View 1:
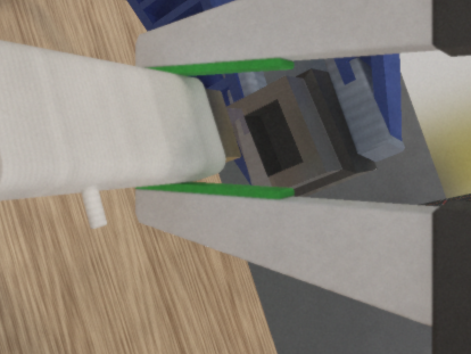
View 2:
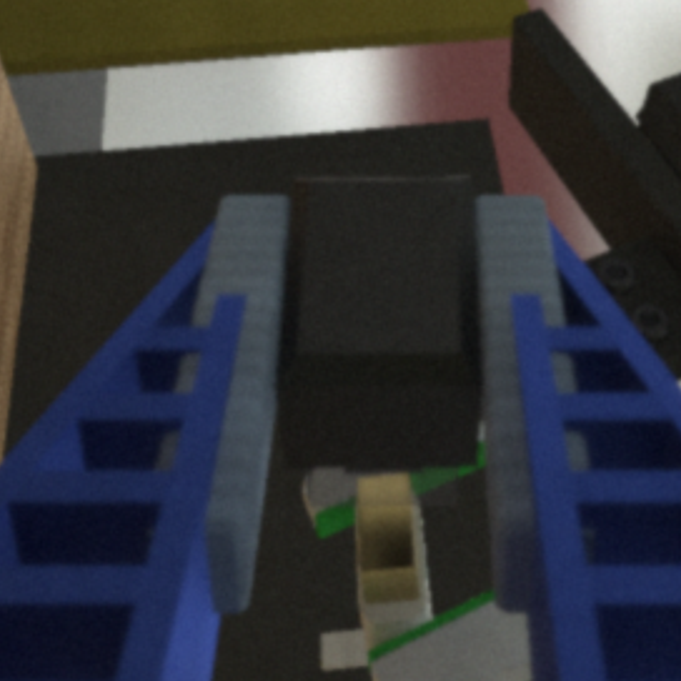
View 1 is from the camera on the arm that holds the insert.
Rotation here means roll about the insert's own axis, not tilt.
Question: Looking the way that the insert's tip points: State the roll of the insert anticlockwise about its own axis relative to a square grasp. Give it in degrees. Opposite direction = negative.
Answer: 19.9
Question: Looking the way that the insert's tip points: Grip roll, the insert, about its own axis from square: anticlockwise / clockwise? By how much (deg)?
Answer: Anticlockwise, 19.9°
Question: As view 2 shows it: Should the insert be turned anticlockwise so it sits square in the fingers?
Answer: Yes
